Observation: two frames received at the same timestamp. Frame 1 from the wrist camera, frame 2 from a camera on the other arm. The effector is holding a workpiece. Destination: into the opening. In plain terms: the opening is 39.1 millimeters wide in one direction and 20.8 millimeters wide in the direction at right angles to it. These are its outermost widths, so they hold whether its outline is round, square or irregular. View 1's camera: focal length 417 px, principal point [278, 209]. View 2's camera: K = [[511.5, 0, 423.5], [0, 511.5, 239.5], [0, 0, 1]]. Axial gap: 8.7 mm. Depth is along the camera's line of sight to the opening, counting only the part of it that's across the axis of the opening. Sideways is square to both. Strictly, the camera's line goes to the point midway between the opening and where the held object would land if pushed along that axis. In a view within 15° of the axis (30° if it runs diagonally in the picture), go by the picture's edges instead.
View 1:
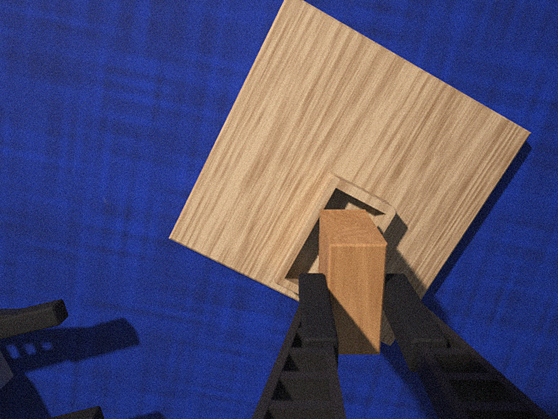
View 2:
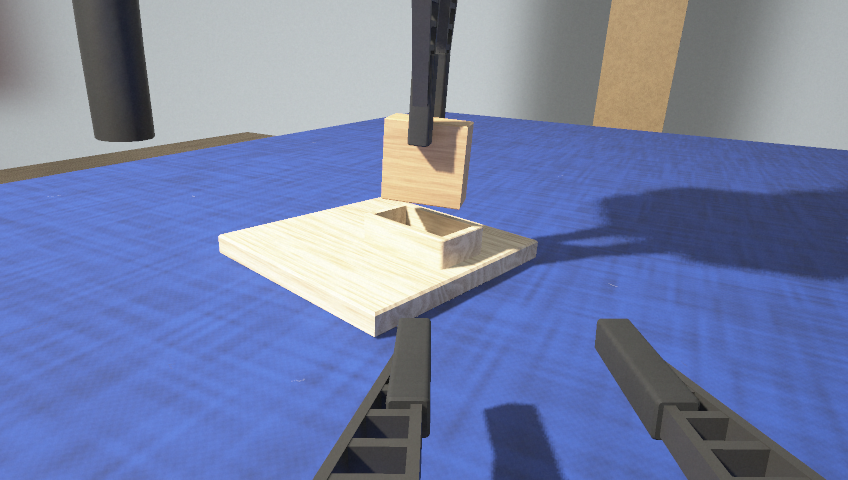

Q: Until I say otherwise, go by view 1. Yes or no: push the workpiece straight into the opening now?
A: No. Twist the workpiece 28 degrees clockwise, as seen from its back end. Then slide it straight in.
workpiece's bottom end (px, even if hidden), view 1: [340, 255]
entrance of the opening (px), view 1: [334, 247]
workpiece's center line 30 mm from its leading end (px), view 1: [353, 296]
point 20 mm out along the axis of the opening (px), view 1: [342, 267]
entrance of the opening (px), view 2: [422, 219]
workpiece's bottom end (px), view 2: [423, 199]
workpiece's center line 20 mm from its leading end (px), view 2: [427, 152]
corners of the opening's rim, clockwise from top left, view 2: [373, 214], [406, 205], [473, 225], [441, 236]
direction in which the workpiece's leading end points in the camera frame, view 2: [-0.07, 0.93, 0.37]
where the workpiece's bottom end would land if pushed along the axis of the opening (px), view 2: [423, 219]
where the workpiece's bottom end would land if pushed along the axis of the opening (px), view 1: [337, 246]
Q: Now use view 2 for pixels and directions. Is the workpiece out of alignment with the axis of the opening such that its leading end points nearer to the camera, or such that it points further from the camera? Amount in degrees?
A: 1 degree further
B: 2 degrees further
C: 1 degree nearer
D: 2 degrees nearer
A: B
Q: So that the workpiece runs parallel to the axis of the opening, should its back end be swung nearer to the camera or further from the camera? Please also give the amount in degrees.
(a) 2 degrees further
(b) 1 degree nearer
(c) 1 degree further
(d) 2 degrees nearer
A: a
